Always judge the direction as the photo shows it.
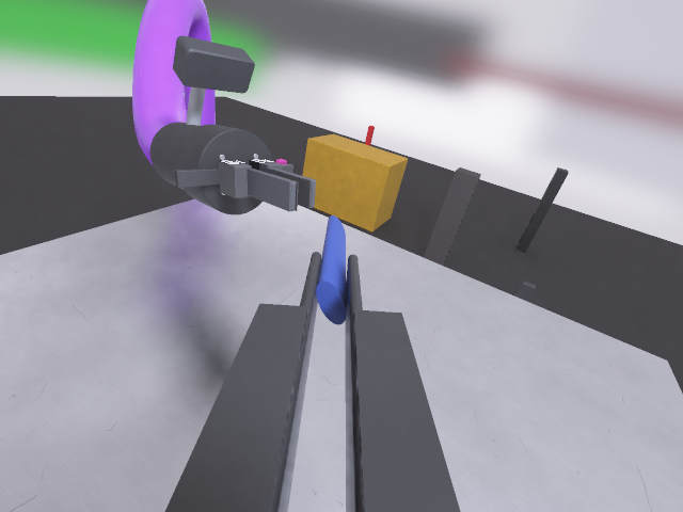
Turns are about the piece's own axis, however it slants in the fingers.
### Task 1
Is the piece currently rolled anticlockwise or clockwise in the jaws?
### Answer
Anticlockwise
